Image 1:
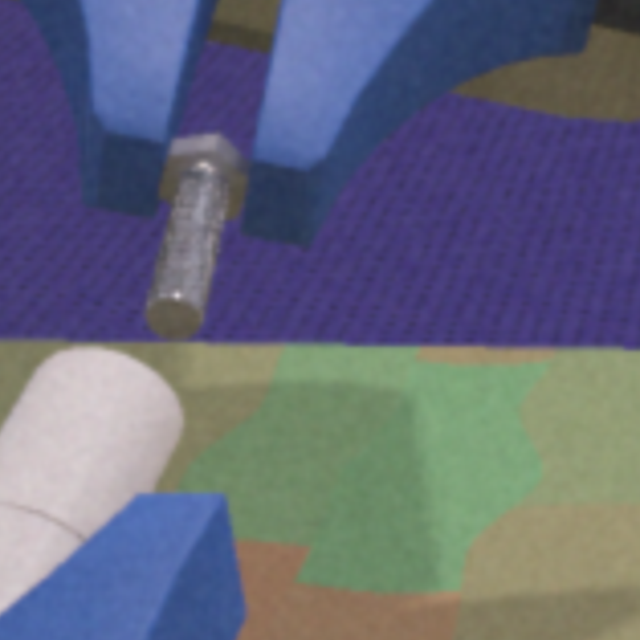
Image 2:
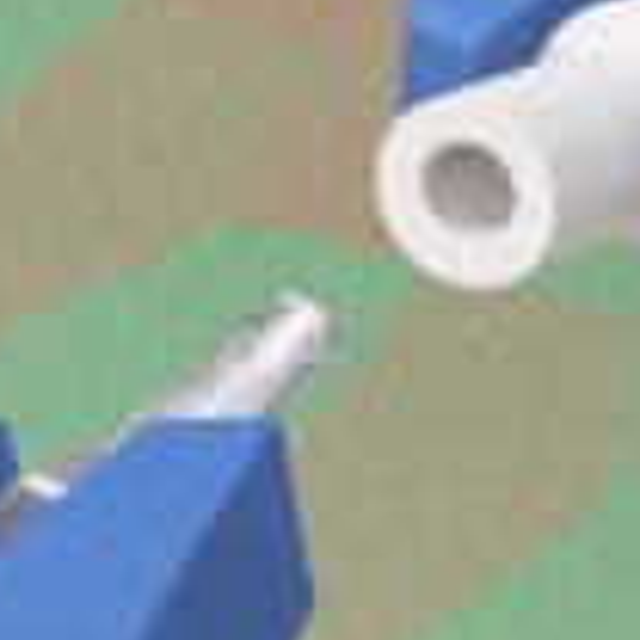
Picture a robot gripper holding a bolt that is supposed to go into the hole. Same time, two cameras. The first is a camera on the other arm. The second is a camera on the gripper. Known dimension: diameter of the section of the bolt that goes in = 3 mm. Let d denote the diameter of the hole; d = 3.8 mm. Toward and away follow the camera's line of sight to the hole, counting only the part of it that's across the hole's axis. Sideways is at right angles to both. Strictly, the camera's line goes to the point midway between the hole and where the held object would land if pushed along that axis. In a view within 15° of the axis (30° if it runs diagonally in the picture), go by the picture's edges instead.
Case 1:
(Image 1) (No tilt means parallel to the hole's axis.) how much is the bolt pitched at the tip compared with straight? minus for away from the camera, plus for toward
+9°
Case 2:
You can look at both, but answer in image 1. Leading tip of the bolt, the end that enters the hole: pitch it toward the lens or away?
Away
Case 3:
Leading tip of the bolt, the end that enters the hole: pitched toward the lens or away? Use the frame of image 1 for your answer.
Toward the lens
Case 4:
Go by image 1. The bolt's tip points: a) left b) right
b
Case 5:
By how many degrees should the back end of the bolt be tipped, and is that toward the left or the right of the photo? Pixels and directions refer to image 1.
7°, toward the right.
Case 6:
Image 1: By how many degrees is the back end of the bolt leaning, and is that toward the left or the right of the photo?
7°, toward the left.
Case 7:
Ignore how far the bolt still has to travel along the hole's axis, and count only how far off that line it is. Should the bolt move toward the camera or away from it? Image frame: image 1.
toward
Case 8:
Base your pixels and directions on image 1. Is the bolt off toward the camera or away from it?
away
